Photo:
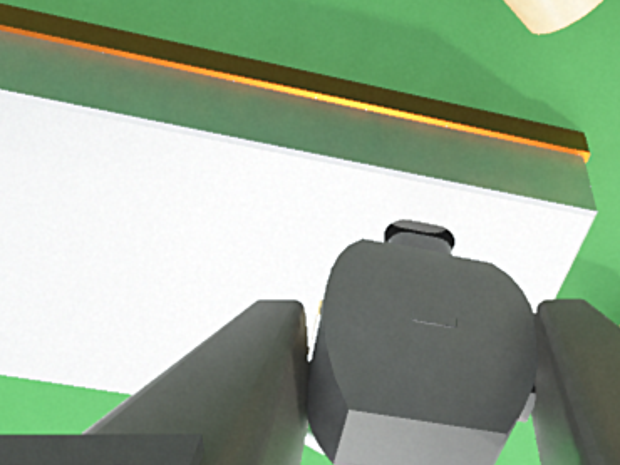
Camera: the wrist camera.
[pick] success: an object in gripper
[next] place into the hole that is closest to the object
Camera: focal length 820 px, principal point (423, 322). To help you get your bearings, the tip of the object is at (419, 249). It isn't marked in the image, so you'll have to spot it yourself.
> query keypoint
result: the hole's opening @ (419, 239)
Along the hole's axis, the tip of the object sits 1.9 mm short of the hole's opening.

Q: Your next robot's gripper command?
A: It's lined up and straight, so guide it straight in.
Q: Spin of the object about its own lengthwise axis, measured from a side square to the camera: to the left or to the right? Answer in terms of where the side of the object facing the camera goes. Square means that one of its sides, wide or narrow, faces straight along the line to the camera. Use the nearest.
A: Right
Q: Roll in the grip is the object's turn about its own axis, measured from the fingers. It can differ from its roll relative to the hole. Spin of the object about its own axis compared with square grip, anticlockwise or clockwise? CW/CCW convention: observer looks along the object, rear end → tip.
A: Clockwise
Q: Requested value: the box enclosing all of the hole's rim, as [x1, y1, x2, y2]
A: [382, 218, 455, 259]
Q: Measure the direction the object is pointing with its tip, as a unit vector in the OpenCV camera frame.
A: [0.00, -0.70, 0.71]
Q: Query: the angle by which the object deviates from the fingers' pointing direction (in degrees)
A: 16°
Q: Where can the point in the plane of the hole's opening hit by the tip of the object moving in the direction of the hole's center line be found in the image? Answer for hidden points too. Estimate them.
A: (419, 240)
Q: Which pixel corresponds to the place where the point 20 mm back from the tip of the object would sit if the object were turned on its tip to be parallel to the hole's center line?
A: (418, 350)
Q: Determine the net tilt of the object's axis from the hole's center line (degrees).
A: 0°
